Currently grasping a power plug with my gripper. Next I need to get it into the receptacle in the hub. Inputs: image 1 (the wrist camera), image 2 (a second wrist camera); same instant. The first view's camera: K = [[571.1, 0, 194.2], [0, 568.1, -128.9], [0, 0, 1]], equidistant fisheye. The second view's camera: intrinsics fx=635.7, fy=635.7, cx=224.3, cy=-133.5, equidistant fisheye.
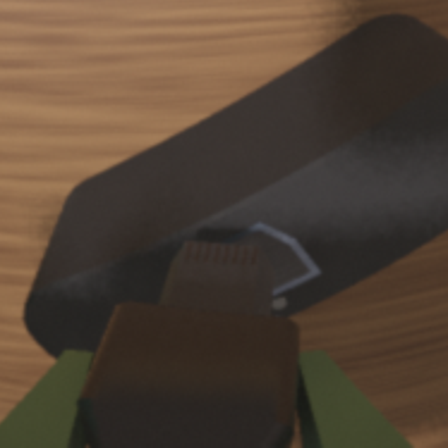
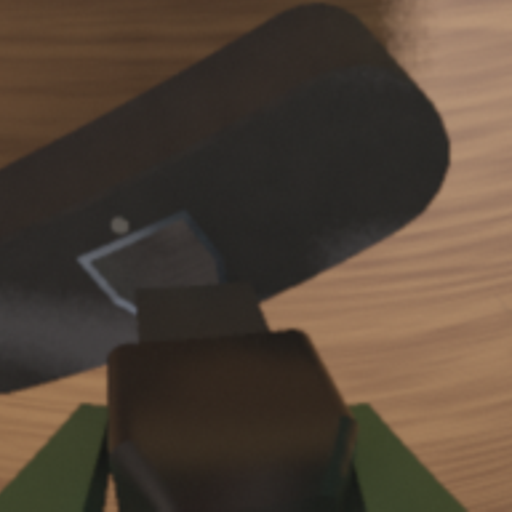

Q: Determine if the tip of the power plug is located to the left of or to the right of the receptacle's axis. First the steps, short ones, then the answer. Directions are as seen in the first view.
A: Tip at (223, 271), receptacle at (249, 269)
Gap along the axis ≈ 4.8 mm
Pushed straight in, it lands at (221, 250)
Its miss has a component of 26.2 px to the left
Scale that way ≈ 7.33 px/mm
Offset = 26.2 / 7.33 = 3.6 mm
Final answer: left
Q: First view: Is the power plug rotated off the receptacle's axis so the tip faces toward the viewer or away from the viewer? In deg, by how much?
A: toward, 4°
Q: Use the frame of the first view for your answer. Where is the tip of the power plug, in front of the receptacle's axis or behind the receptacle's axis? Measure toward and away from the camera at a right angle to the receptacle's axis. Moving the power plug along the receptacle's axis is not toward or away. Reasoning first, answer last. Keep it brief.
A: The first view: tip at (223, 271), receptacle at (249, 269)
The second view: tip at (193, 321), receptacle at (161, 273)
Let g be the gap along the axis, d the offset away from the first view's camera, and s the offset to the right in the first view
s ≈ -3.6 mm
In the first view it looks -0.1 mm out along the axis: 0.65 g + 0.76 d + 0.02 s = -0.1
In the second view it looks 5.4 mm out along the axis: 0.6 g - 0.77 d + 0.2 s = 5.4
Solving: g = 4.8 mm, d = -4.2 mm
Final answer: in front
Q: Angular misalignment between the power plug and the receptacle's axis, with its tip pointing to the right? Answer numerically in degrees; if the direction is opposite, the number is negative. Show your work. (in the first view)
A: Tip at (223, 271)
20 mm back along its center line: (197, 392)
If it were straight, that would be at (231, 384)
The difference has a component of 35.0 px to the left
At about 9.93 px/mm, that's 35.0 / 9.93 = 3.5 mm
Its back end leans asin(3.5 / 20) = 10° that way, so its tip points to the right
Final answer: 10
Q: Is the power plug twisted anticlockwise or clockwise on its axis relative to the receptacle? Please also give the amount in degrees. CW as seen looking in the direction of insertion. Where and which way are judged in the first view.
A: clockwise, 32°
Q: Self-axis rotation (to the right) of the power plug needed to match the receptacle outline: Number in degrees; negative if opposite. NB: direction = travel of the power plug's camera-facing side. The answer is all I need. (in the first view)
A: -32
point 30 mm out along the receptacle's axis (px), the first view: (273, 438)
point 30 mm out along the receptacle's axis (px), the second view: (131, 464)
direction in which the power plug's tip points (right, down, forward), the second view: [-0.17, 0.09, 0.98]
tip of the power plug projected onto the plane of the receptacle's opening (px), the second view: (195, 297)
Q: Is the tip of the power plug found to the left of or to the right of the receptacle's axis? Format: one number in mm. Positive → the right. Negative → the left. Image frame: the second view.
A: 4.4
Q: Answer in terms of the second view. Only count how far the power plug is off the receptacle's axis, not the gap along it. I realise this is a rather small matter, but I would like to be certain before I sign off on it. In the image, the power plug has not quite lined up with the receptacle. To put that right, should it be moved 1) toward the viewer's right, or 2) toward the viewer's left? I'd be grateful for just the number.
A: 2
